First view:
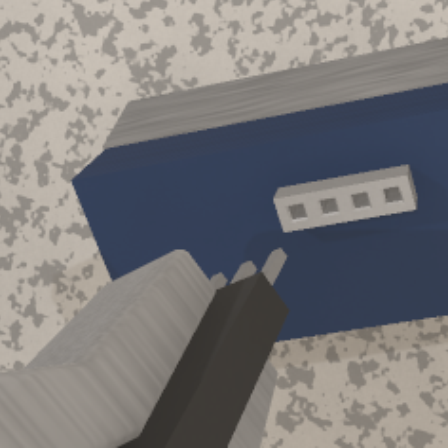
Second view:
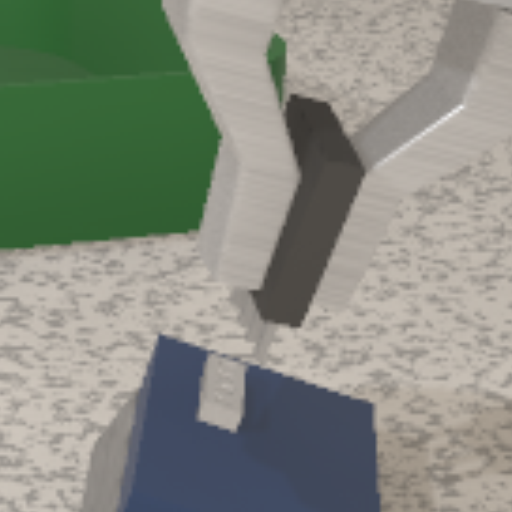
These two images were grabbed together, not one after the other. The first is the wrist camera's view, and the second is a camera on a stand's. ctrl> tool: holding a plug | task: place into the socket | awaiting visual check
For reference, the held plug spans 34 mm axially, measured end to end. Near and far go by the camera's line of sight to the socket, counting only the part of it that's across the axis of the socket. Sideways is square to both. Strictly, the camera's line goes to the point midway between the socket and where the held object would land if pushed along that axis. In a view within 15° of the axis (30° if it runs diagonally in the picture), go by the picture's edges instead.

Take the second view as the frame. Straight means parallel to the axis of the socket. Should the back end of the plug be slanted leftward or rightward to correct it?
It should be slanted leftward.

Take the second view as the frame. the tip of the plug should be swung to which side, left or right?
right

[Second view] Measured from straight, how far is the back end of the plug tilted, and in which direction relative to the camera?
6°, toward the camera

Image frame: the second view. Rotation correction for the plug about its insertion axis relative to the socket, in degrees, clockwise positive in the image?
+17

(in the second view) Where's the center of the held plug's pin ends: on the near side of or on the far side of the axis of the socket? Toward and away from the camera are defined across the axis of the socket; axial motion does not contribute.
Near side
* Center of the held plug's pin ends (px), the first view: [234, 272]
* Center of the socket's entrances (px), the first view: [344, 204]
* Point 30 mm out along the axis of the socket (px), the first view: [297, 366]
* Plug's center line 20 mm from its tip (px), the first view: [150, 410]
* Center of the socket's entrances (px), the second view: [225, 382]
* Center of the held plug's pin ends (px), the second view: [246, 331]
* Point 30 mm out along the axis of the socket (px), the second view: [290, 204]
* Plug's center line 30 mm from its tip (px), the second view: [319, 152]
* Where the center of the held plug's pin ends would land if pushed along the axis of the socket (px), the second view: [217, 411]
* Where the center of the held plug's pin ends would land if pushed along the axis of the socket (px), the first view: [263, 213]
